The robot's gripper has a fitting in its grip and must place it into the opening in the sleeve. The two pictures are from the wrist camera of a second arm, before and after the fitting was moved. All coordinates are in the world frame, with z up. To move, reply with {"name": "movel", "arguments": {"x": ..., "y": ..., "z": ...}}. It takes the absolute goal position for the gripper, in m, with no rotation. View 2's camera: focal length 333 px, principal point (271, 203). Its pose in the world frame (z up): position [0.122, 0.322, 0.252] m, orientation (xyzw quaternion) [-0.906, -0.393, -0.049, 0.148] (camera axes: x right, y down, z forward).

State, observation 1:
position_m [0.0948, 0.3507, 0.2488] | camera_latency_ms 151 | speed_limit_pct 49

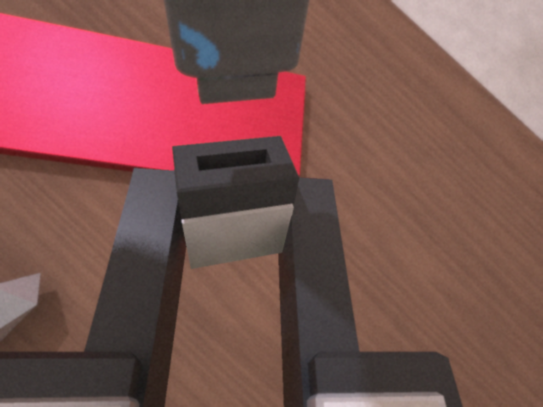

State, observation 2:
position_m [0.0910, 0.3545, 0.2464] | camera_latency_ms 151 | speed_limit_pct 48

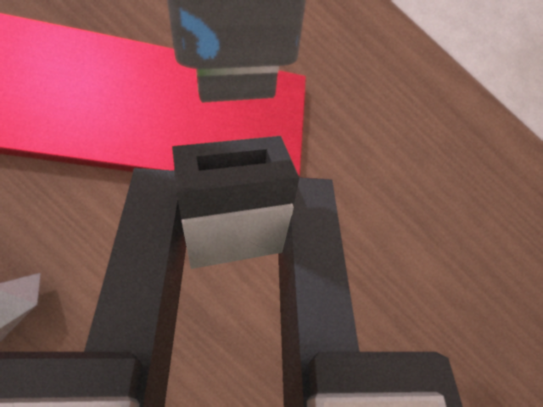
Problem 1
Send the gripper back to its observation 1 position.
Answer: {"name": "movel", "arguments": {"x": 0.0948, "y": 0.3507, "z": 0.2488}}
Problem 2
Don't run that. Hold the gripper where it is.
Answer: {"name": "movel", "arguments": {"x": 0.0910, "y": 0.3545, "z": 0.2464}}
